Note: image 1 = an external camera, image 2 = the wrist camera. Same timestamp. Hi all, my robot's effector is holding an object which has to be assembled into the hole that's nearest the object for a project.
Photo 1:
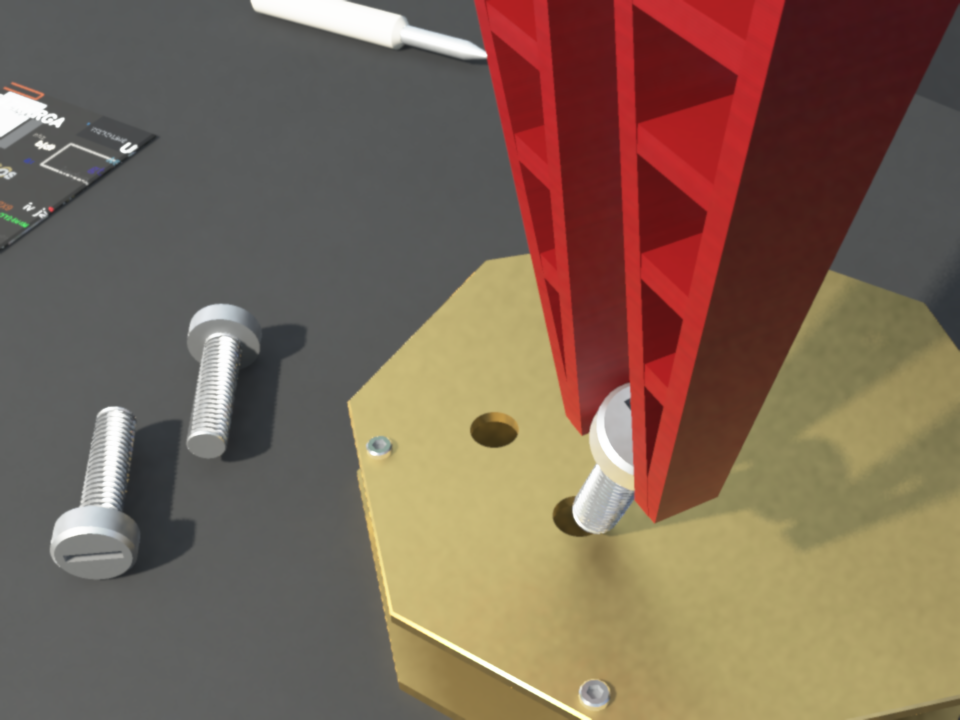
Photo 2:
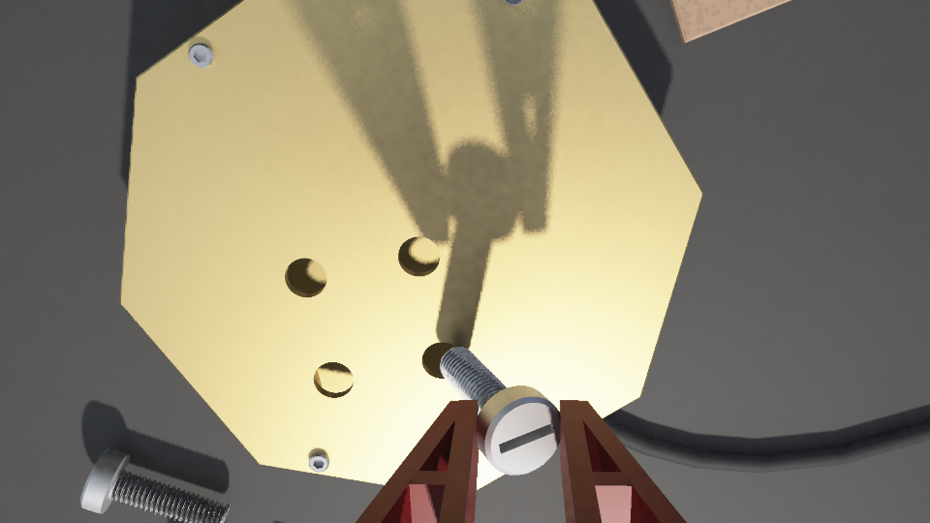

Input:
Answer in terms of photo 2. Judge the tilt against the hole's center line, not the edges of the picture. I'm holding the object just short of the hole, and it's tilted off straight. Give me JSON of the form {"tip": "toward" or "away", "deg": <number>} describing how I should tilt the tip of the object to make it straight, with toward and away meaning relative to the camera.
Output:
{"tip": "toward", "deg": 2}
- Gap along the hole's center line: 4 mm
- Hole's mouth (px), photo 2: (441, 360)
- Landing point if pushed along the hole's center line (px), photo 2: (456, 355)
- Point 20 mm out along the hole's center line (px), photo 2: (440, 405)
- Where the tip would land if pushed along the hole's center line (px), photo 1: (594, 526)
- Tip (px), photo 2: (456, 363)

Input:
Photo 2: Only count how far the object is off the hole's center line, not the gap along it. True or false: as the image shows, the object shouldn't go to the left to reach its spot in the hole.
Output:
False
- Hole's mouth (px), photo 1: (578, 516)
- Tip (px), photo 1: (595, 511)
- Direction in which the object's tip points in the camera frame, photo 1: [-0.14, 0.46, 0.88]
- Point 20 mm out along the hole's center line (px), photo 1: (583, 435)
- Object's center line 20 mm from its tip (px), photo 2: (494, 403)

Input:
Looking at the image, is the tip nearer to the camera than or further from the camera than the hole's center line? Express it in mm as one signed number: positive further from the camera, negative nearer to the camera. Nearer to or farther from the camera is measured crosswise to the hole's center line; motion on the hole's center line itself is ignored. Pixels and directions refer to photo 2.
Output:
-1
